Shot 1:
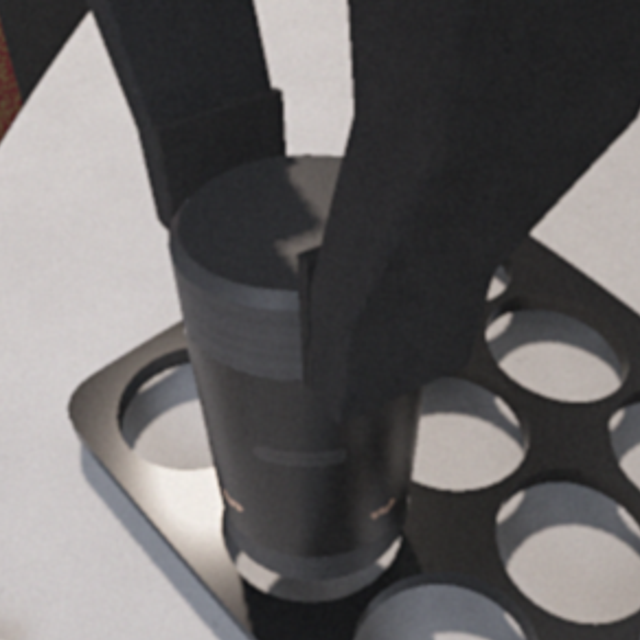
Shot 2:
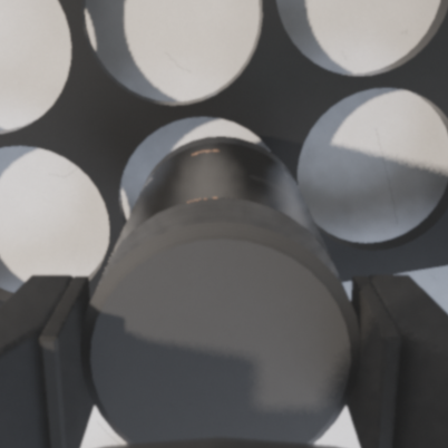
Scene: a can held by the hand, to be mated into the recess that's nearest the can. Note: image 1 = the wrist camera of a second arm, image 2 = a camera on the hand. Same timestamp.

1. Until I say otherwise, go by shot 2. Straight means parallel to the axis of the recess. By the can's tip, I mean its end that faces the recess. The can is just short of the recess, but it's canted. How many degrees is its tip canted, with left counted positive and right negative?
-3°
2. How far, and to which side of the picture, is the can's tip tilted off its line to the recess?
3° to the right
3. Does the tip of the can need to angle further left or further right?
Further left
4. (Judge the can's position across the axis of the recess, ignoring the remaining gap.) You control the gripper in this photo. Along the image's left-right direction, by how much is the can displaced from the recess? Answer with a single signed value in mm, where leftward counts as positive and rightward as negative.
-4 mm
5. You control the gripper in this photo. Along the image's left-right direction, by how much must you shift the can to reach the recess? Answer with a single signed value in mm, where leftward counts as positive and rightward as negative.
+4 mm
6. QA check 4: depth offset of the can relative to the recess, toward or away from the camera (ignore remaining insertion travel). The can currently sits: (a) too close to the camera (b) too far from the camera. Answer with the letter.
b
